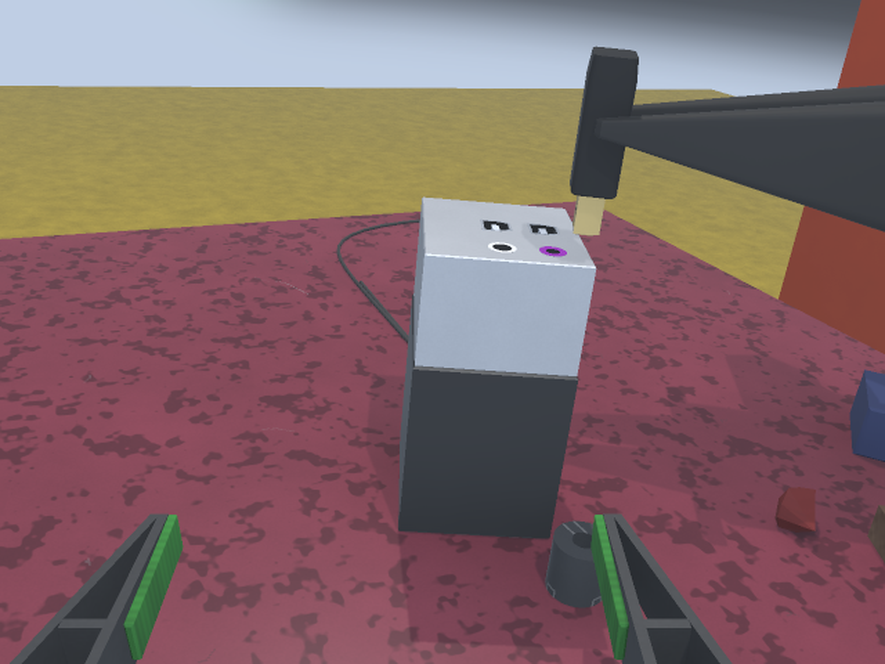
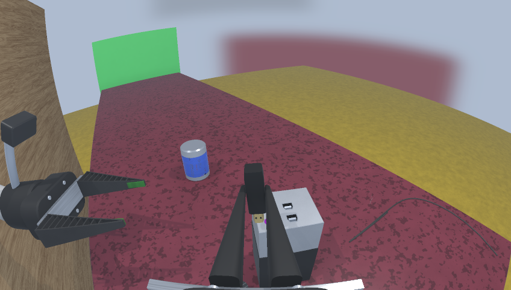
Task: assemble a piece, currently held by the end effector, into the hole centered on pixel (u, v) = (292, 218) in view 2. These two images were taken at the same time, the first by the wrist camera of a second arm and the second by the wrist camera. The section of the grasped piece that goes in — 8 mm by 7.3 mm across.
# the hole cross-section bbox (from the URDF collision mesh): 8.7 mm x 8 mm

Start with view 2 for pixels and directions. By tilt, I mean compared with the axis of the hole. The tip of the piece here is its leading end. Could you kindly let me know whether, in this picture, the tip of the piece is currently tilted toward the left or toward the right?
The tip is tilted toward the right.

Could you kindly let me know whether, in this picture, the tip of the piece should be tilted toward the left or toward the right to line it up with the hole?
The tip should be tilted toward the left.

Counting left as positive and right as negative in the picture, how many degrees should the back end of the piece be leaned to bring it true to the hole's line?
-4°

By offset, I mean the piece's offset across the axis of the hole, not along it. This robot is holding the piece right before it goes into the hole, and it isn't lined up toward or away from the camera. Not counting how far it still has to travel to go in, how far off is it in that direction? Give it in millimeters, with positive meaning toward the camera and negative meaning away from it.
+13 mm

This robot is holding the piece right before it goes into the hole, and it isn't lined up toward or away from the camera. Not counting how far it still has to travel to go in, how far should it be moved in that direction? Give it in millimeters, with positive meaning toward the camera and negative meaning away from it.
-13 mm

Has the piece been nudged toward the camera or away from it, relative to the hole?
Toward it

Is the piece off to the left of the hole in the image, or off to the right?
It's off to the left.

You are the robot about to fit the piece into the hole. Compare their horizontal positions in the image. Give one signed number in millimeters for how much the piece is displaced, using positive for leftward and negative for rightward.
+27 mm
